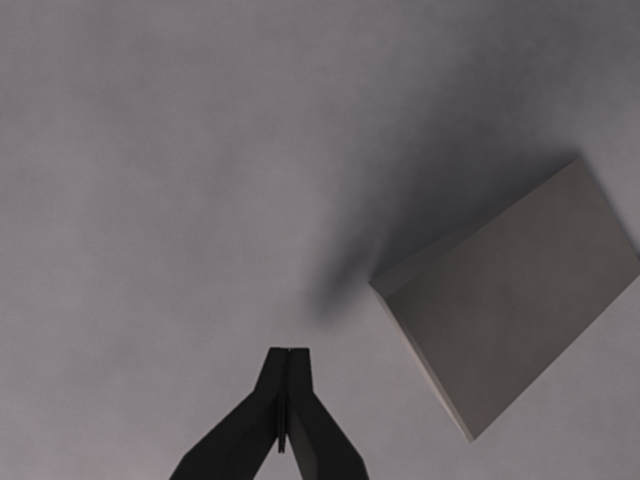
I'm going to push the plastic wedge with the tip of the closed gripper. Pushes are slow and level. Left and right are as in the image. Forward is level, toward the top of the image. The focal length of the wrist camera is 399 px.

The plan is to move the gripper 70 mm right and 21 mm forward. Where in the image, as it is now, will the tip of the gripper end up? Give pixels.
(460, 314)

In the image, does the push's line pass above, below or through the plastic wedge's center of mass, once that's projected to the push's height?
Through it

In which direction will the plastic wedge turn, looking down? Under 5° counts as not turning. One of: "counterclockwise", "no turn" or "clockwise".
no turn

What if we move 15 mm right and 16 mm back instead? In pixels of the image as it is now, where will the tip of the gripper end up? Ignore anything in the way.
(326, 405)

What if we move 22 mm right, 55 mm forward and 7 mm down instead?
(342, 232)
